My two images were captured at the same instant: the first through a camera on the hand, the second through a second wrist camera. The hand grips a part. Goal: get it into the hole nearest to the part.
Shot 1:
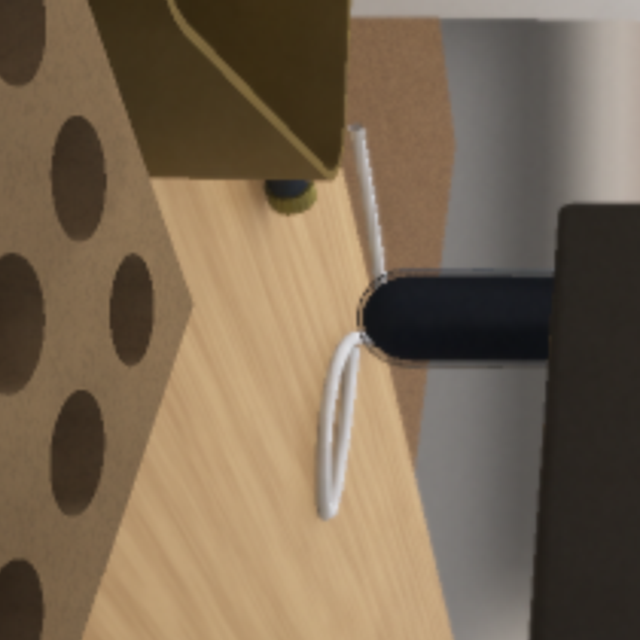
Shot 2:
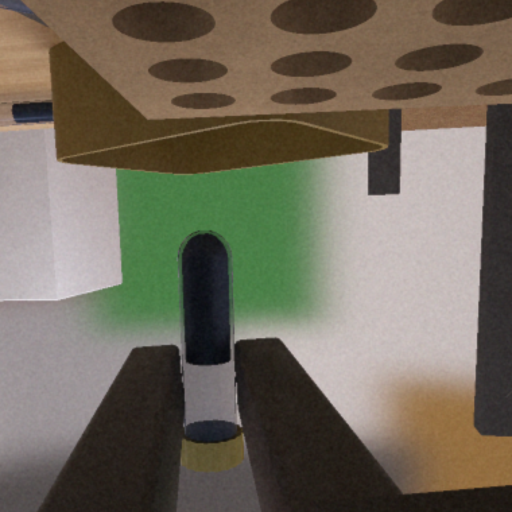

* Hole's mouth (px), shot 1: (133, 309)
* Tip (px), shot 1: (358, 317)
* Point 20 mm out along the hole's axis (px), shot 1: (274, 311)
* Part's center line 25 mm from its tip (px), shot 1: (533, 319)
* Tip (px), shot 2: (204, 230)
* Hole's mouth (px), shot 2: (203, 101)
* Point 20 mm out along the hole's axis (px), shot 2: (205, 183)
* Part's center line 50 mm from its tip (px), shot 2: (210, 415)
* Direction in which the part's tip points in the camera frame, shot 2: [-0.03, -0.99, -0.15]
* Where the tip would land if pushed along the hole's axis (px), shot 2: (199, 101)
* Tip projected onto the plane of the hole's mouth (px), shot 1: (134, 314)

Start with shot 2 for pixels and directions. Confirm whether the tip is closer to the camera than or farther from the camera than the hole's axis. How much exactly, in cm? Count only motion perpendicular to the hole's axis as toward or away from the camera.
Closer, 0.01 cm

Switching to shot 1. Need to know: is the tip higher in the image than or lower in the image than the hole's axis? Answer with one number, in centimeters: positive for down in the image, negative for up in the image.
0.07
